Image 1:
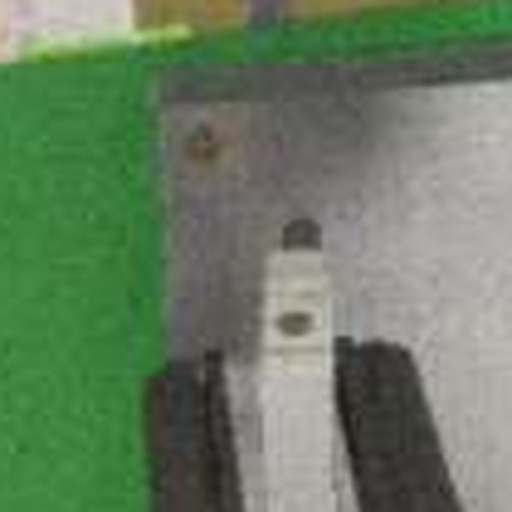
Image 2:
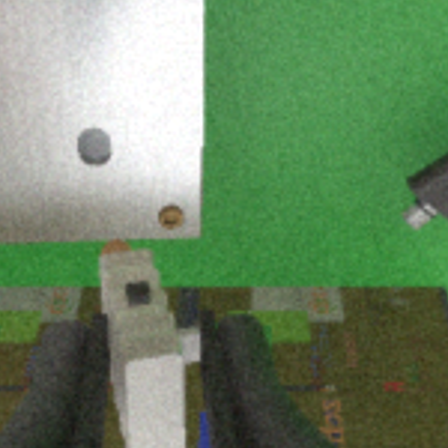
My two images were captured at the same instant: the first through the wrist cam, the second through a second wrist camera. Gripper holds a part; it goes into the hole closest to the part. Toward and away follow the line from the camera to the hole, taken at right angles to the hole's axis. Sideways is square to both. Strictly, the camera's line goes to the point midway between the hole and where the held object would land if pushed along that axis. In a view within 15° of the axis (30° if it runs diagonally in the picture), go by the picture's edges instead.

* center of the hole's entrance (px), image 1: x=301, y=244
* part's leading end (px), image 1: x=298, y=269
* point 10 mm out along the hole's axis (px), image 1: x=314, y=277
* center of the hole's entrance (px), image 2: x=94, y=147
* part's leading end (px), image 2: x=116, y=255
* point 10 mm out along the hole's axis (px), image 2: x=92, y=181
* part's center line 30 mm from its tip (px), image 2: x=150, y=391
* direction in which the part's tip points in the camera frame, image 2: [-0.24, -0.49, 0.84]
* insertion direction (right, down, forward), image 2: [-0.08, -0.57, 0.81]
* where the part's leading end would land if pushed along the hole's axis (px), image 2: x=118, y=177
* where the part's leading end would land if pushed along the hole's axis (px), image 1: x=273, y=200
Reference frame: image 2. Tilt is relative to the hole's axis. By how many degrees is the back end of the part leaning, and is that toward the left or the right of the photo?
9°, toward the right.
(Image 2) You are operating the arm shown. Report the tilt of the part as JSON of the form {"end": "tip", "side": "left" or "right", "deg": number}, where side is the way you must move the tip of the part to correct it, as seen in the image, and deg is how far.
{"end": "tip", "side": "right", "deg": 9}
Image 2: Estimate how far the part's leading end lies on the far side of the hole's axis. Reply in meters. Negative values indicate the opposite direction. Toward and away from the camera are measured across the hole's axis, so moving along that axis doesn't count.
0.006
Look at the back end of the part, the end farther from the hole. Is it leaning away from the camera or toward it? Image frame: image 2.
Toward it
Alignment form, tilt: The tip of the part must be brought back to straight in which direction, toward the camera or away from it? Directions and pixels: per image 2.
The tip must be brought back 6° toward the camera.
